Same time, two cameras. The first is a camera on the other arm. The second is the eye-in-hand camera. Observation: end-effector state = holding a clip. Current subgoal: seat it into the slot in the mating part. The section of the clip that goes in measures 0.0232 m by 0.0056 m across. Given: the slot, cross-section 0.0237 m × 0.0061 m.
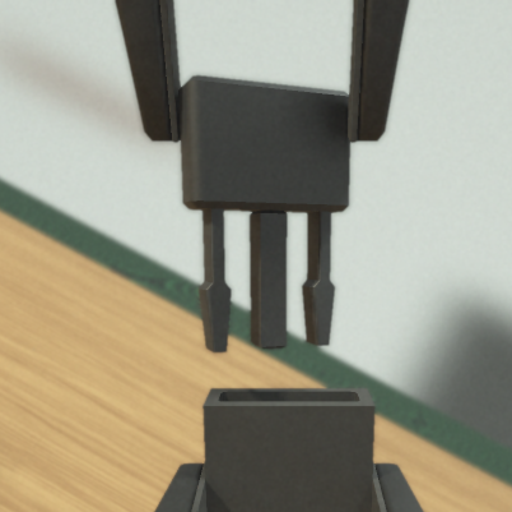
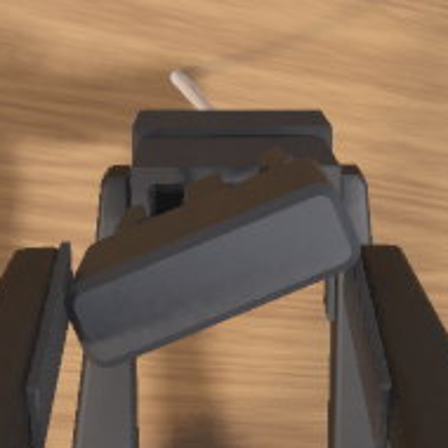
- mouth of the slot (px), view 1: (289, 396)
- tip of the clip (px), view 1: (268, 346)
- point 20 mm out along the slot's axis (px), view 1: (289, 277)
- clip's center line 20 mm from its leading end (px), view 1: (268, 226)
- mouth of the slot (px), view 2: (236, 205)
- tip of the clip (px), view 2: (210, 198)
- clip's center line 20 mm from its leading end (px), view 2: (211, 230)
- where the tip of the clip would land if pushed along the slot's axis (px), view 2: (210, 184)
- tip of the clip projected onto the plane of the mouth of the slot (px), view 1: (269, 392)

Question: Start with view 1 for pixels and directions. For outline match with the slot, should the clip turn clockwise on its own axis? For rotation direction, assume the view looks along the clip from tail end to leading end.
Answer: yes

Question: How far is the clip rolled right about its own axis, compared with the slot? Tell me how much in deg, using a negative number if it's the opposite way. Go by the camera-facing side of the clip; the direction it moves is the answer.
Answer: 22

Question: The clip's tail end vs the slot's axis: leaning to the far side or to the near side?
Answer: far side

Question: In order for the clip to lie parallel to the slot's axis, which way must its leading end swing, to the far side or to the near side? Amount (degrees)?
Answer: 2° to the far side

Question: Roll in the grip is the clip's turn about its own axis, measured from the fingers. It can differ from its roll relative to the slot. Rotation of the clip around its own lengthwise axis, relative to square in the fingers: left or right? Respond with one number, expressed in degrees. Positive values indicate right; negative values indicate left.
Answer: 22

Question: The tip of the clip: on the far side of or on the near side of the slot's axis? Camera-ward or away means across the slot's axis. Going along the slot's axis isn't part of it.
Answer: far side

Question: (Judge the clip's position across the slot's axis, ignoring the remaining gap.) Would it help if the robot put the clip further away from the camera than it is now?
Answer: No

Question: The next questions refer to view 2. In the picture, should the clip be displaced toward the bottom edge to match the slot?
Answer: Yes

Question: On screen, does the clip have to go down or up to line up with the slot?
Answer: Down
